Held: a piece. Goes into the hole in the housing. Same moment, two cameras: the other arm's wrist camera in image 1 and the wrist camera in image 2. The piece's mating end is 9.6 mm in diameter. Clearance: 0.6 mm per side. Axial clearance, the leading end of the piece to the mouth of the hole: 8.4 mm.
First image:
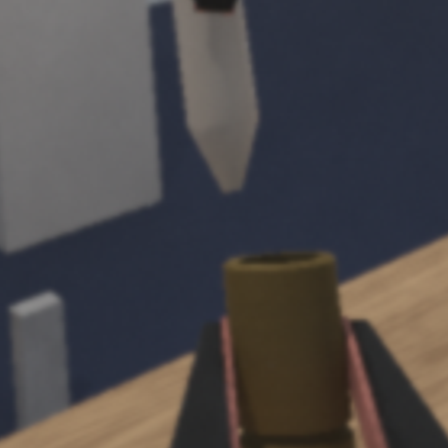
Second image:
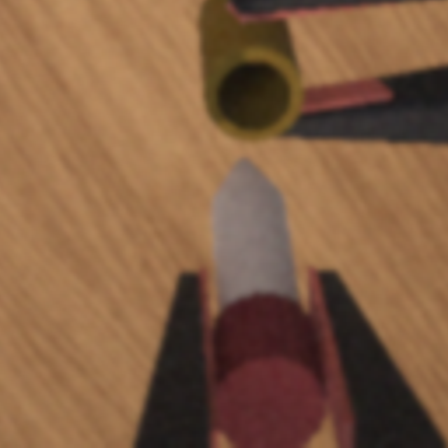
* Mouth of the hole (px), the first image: (278,258)
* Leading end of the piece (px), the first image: (232,190)
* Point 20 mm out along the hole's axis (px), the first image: (263,95)
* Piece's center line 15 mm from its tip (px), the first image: (216,73)
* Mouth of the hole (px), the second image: (254,96)
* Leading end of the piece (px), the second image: (243,165)
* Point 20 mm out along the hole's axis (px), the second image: (267,182)
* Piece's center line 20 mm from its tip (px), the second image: (255,274)
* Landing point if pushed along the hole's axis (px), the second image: (239,130)
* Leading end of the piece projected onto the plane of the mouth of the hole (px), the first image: (237,260)
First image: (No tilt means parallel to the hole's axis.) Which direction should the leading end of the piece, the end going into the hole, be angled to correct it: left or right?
left
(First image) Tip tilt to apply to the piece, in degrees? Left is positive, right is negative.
+3°
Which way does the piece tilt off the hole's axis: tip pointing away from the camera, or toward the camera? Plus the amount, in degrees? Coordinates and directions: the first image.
0 degrees
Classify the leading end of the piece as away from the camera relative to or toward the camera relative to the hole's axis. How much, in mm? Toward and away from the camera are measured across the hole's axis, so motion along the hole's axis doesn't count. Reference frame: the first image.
1.5 mm away
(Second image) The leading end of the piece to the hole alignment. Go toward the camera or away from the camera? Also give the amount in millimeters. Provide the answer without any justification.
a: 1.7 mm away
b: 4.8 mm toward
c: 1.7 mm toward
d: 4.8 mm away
b
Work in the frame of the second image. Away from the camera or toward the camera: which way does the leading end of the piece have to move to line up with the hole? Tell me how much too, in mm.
4.8 mm toward
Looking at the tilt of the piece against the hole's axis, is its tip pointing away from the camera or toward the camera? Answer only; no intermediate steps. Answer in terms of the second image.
Toward
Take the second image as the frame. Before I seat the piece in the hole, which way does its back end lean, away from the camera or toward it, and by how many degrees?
Away from the camera, by 3 degrees.
